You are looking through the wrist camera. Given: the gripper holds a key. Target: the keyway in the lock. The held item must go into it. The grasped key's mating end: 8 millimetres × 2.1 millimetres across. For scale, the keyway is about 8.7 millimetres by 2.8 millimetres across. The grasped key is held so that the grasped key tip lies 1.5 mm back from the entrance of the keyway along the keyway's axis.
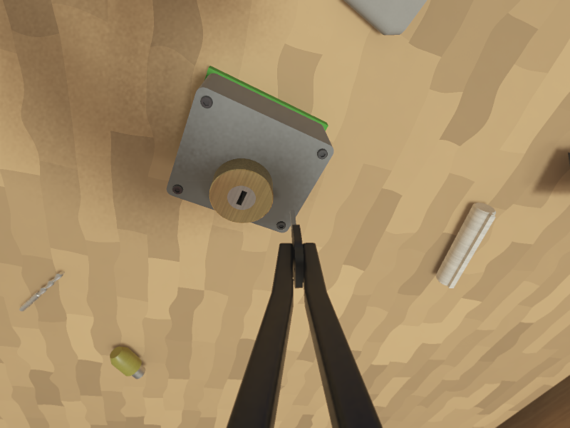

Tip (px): (291, 213)
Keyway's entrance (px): (241, 198)
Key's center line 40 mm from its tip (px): (297, 263)
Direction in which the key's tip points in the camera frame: [-0.07, -0.50, 0.86]
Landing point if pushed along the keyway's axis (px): (291, 211)
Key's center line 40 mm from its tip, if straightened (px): (298, 268)
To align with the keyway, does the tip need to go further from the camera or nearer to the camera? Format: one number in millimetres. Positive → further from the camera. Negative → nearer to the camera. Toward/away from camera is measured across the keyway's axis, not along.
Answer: -8.6
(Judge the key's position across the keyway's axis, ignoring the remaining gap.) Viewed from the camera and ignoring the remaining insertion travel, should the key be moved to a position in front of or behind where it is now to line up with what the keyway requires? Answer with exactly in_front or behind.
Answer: in_front
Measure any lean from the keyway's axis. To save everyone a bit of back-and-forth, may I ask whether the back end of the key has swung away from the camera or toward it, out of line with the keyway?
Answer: Toward
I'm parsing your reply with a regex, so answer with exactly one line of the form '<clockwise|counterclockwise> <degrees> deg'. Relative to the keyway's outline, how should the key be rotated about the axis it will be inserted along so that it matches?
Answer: clockwise 26 deg
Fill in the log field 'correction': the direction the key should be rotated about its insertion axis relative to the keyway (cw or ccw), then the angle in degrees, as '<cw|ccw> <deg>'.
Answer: cw 26
